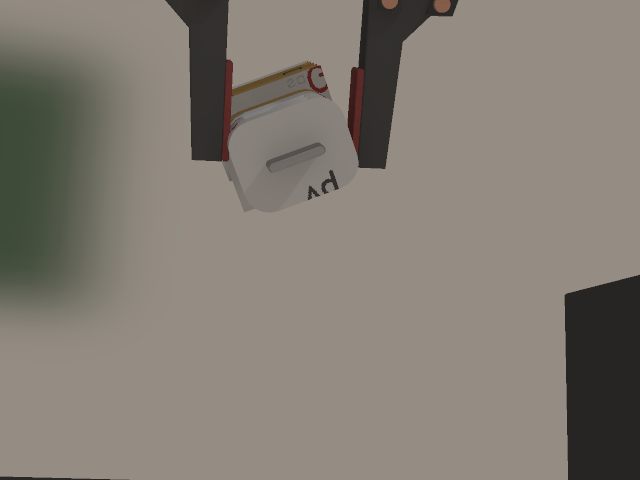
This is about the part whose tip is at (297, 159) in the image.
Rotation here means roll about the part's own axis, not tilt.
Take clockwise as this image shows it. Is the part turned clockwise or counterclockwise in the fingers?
counterclockwise
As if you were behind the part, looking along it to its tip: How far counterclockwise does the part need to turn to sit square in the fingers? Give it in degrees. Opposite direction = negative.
22.8
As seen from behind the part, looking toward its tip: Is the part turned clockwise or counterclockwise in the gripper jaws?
clockwise
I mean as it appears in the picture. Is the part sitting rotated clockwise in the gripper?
no
